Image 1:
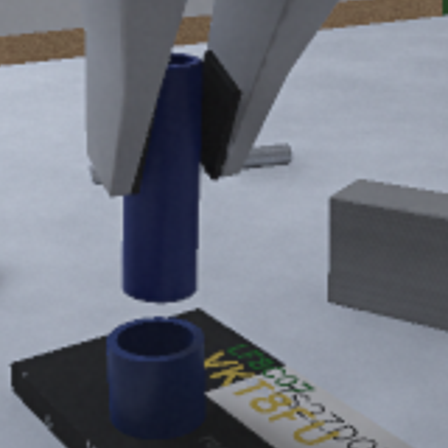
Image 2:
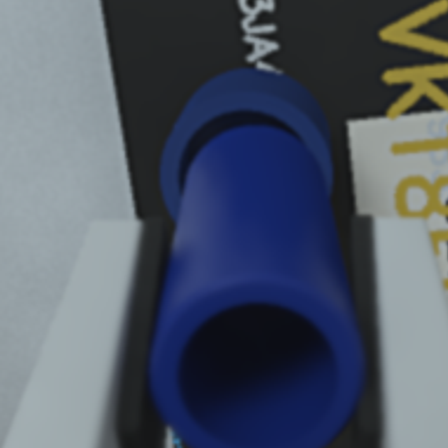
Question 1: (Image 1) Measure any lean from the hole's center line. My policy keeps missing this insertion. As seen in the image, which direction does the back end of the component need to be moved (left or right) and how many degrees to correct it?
Left, 3.0 degrees

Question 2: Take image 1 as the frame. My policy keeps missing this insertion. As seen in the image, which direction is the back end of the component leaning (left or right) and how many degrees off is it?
Right, 3.0 degrees

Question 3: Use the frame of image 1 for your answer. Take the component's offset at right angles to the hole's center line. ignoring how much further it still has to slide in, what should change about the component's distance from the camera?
make it closer

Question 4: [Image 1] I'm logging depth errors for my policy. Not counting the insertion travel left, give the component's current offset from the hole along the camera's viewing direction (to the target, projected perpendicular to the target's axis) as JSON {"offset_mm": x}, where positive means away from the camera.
{"offset_mm": 1.3}

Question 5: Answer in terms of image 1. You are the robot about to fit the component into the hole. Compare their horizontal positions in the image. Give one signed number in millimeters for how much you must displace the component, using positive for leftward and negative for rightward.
+1.3 mm

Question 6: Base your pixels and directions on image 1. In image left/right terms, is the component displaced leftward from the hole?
No
